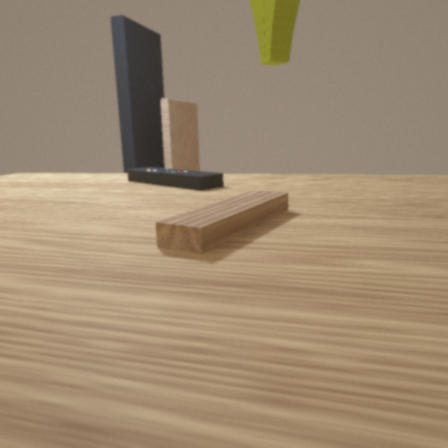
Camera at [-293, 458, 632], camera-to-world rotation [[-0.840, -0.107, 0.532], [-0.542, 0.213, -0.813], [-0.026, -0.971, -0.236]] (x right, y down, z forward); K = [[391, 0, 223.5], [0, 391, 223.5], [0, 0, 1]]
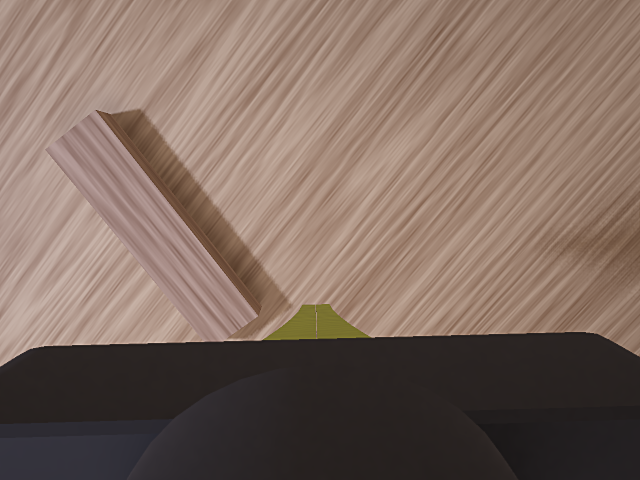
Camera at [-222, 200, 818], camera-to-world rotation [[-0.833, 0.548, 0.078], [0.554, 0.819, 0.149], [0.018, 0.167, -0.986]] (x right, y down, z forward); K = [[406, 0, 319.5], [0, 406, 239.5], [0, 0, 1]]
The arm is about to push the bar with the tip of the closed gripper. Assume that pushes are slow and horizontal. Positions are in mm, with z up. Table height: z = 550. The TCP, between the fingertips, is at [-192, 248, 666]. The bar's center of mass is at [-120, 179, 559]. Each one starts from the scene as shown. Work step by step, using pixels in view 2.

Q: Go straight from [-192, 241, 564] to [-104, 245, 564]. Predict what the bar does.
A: Center of mass: [161, 233]
Path: [309, 253] to [200, 330]
Looking along the push, its line passes 65 mm left of the center of mass.
Pushing on the left turns it clockwise.
Answer: It slides, and turns clockwise by about 25° (seen from above).

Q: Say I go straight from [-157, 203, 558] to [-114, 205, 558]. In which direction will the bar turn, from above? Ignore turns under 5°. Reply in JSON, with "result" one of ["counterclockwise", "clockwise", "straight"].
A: Center of mass: [161, 233]
Path: [231, 232] to [179, 270]
Looking along the push, its line passes 25 mm left of the center of mass.
Pushing on the left turns it clockwise.
Answer: {"result": "clockwise"}
